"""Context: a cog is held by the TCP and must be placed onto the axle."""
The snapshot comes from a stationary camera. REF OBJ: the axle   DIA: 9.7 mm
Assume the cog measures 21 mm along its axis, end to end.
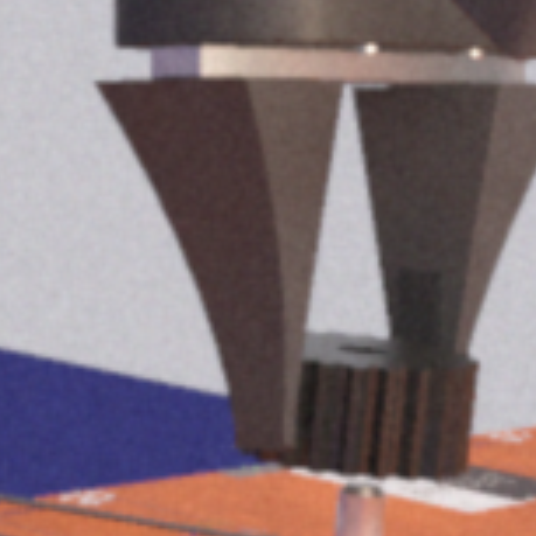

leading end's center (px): [350, 457]
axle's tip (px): [363, 484]
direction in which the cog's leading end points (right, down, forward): [-0.09, 0.97, 0.23]
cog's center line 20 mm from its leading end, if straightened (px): [360, 356]
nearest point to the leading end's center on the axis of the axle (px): [366, 456]
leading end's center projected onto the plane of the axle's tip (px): [347, 485]
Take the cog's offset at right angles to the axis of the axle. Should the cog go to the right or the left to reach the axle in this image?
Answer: The right
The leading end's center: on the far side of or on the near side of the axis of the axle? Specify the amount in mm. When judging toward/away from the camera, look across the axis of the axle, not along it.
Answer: Hard to tell from this view: probably between 10.0 mm to the near side and 6.0 mm to the far side. I'd look again from closer, or from another side.
